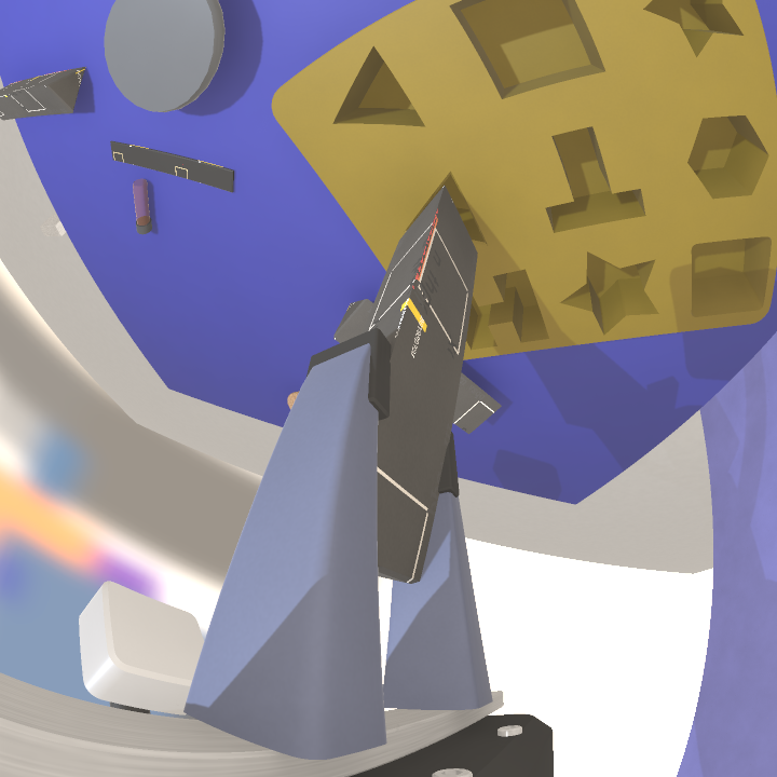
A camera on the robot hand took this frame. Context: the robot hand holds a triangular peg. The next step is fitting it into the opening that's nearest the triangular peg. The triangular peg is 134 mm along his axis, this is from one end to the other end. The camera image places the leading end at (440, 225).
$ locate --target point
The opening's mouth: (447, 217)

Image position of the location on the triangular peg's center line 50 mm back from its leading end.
(419, 301)
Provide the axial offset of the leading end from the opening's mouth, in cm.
0.7 cm
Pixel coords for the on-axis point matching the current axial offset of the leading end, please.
(444, 224)
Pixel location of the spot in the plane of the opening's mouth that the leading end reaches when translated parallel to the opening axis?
(443, 218)
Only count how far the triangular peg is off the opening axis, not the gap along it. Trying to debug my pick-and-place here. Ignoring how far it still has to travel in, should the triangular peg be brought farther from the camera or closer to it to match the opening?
Closer
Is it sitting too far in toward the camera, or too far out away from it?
Too far out away from it
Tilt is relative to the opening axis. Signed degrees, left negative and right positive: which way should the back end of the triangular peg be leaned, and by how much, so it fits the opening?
-3°
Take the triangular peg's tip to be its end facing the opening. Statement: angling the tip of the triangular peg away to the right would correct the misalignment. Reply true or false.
true
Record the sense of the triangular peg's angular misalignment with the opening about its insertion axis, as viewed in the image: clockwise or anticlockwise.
clockwise
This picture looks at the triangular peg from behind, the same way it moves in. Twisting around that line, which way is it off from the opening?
Clockwise.
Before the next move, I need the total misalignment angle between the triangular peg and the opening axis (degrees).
3°
